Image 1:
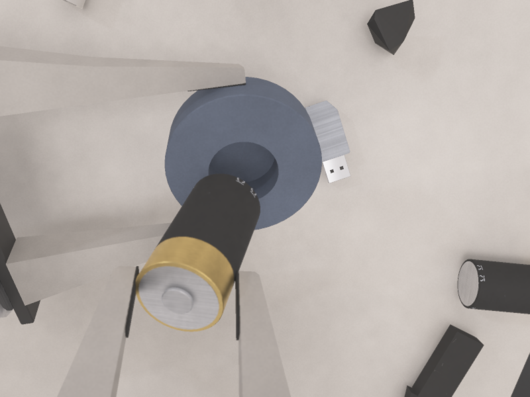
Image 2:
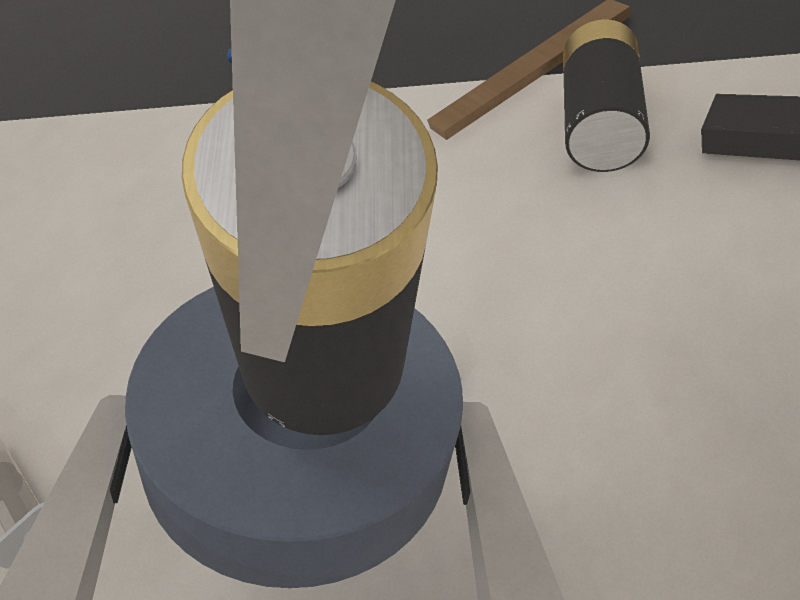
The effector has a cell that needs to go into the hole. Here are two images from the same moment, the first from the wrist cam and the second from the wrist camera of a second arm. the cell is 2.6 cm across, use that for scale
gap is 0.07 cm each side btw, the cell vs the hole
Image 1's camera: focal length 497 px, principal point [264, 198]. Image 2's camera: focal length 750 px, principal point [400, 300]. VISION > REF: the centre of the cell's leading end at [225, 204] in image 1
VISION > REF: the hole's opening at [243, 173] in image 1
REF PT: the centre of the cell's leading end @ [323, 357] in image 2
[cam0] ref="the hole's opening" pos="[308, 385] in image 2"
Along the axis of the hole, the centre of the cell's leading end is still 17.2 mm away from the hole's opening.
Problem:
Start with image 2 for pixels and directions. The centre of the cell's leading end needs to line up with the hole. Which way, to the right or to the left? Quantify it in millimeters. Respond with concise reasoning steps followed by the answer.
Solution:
Tip at [323, 357], hole at [308, 385]
Gap along the axis ≈ 17.2 mm
Pushed straight in, it lands at [320, 418]
Its miss has a component of 12.7 px to the right
Scale that way ≈ 5.59 px/mm
Offset = 12.7 / 5.59 = 2.3 mm
Final answer: 2.3 mm left
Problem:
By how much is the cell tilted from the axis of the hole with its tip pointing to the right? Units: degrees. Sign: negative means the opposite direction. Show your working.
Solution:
Tip at [323, 357]
20 mm back along its center line: [319, 299]
If it were straight, that would be at [327, 268]
The difference has a component of 6.6 px to the left
At about 7.23 px/mm, that's 6.6 / 7.23 = 0.9 mm
Its rear end leans asin(0.9 / 20) = 3° that way, so its tip points to the right
Final answer: 3
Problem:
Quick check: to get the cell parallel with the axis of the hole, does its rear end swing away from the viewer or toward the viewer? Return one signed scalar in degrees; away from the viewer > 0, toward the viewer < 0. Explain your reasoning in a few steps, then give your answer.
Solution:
If it were straight, the cell would be seen about 39° from end-on
It's seen about 24° from end-on
Its rear end leans 39 - 24 = 15° toward the viewer, so its tip points away from the viewer
Final answer: 15
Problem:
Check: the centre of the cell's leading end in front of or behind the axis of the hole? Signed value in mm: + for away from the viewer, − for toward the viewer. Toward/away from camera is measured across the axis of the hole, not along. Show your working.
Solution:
Image 2: tip at [323, 357], hole at [308, 385]
Image 1: tip at [225, 204], hole at [243, 173]
Let g be the gap along the axis, d the offset away from image 2's camera, and s the offset to the right in image 2
s ≈ 2.3 mm
In image 2 it looks 4.4 mm out along the axis: 0.6 g + 0.8 d - 0.01 s = 4.4
In image 1 it looks -7.3 mm across the axis (right is positive): 1.0 d + 0.02 s = -7.3
Solving: g = 17.2 mm, d = -7.3 mm
Final answer: -7.3
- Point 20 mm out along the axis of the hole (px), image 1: [245, 201]
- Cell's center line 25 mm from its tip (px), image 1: [205, 245]
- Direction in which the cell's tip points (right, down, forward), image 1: [0.20, -0.52, 0.83]
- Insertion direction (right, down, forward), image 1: [-0.07, -0.55, 0.83]
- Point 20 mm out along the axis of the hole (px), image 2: [310, 311]
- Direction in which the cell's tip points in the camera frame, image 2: [-0.07, 0.47, 0.88]
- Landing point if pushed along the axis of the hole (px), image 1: [225, 179]
